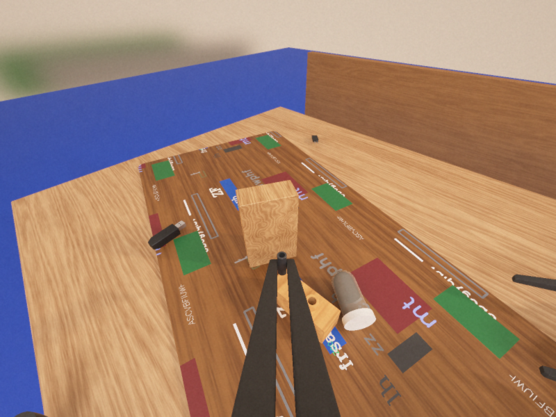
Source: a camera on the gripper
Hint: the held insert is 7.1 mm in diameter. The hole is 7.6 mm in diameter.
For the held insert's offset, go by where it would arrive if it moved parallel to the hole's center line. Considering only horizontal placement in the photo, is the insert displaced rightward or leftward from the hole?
It's displaced leftward.
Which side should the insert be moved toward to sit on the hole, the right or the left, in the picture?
right
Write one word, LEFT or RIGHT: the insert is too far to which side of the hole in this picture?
LEFT
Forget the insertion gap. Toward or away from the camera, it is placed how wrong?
Too far away from the camera
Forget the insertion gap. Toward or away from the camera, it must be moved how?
Toward the camera
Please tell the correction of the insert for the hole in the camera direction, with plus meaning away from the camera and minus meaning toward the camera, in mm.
-1.7 mm
